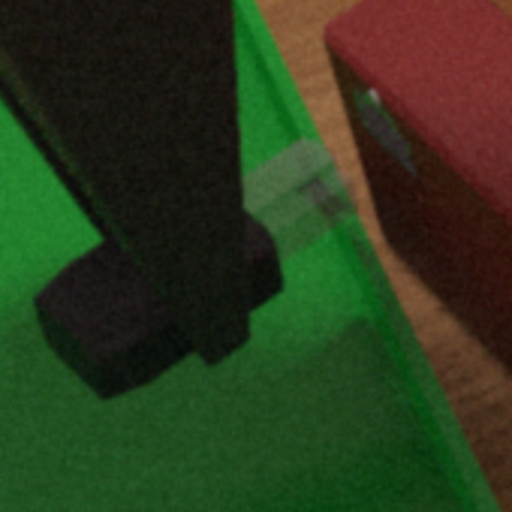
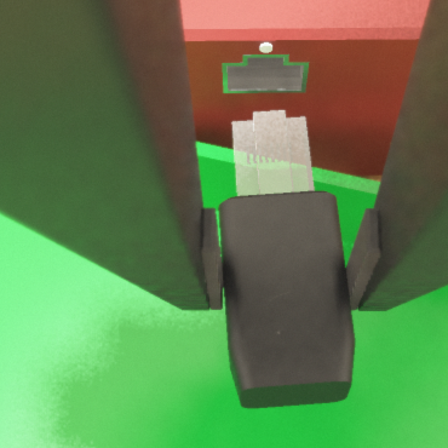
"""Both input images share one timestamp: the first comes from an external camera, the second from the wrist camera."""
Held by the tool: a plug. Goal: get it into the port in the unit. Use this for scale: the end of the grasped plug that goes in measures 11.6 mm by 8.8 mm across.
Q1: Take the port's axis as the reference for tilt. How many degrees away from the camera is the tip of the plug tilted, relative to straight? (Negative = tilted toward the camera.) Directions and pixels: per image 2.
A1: 4°
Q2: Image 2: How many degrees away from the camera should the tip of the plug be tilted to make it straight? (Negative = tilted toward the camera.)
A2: -4°
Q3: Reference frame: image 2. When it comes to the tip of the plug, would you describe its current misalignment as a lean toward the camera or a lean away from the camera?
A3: Away
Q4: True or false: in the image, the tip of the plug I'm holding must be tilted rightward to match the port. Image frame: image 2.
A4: True
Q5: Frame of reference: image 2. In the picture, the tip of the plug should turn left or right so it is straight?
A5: right
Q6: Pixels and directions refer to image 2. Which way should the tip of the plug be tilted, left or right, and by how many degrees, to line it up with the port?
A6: Right, 4 degrees
